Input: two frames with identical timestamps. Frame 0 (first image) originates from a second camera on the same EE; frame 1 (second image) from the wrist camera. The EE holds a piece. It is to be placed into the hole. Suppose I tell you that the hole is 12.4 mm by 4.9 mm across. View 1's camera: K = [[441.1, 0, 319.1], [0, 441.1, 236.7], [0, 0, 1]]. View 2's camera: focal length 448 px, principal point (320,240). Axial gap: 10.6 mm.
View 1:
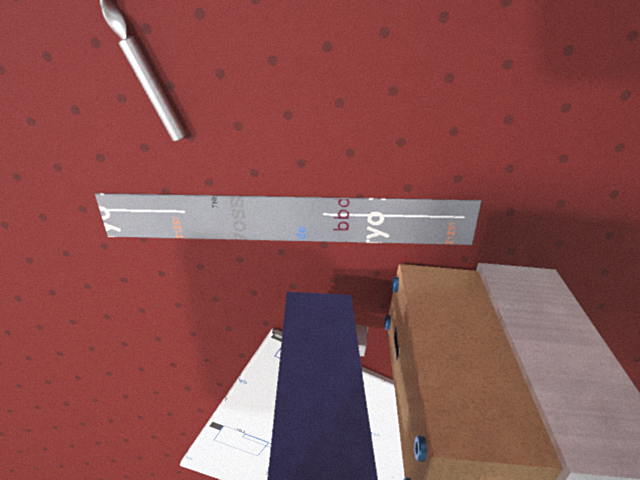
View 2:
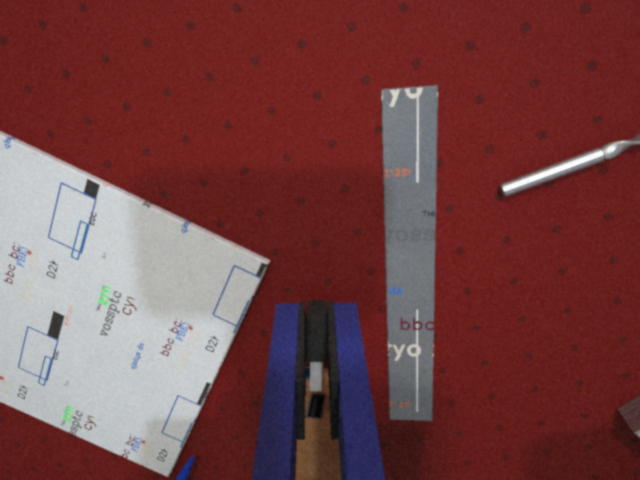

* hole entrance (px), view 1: (396,343)
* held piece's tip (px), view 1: (366,341)
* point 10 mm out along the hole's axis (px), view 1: (368,340)
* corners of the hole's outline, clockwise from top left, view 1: (395,326), (399,351), (397,361), (393,335)
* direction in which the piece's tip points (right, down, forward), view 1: [0.98, 0.16, -0.12]
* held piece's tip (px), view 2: (315,382)
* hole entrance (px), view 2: (316,405)
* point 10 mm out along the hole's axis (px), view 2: (316,383)
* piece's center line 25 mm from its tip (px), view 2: (317,318)
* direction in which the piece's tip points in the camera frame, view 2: [-0.02, 0.97, 0.24]
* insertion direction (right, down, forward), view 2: [0.00, 0.93, 0.36]
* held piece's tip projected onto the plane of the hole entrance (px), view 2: (315,405)
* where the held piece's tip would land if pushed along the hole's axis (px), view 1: (396,343)
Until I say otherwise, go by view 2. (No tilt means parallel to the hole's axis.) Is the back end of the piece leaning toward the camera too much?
No
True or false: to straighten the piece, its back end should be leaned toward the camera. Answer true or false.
true
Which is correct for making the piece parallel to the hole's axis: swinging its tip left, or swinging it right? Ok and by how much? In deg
right, 1°
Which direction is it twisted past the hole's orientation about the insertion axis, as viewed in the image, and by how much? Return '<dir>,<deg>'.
counterclockwise,8
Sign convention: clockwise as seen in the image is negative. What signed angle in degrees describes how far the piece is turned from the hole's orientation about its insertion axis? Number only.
8
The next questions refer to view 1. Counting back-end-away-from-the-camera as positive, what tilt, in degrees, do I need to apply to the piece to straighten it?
-5 degrees
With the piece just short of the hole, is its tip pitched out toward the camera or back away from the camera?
Out toward the camera
